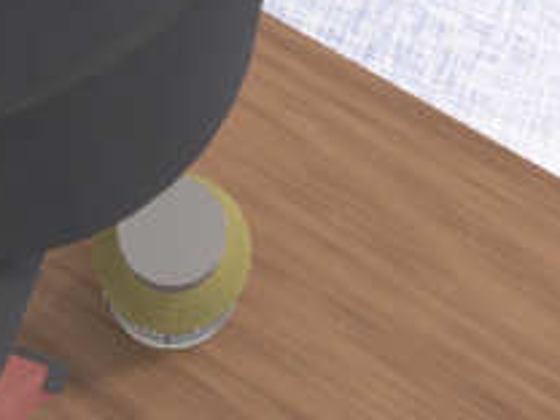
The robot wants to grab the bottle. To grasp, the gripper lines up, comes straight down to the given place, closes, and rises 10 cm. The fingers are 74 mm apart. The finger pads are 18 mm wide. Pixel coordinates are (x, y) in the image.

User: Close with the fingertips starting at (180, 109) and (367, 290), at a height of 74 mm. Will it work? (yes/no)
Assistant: no
